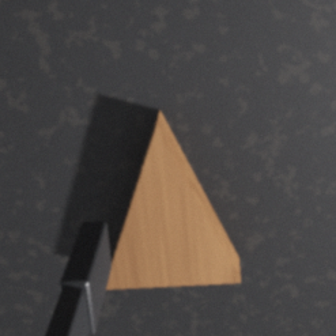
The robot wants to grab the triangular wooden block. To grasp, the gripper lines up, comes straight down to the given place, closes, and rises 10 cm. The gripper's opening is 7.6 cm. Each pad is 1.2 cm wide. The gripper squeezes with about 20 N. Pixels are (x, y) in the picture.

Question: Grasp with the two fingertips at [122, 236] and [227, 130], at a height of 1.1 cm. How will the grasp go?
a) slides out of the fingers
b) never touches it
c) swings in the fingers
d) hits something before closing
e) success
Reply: d
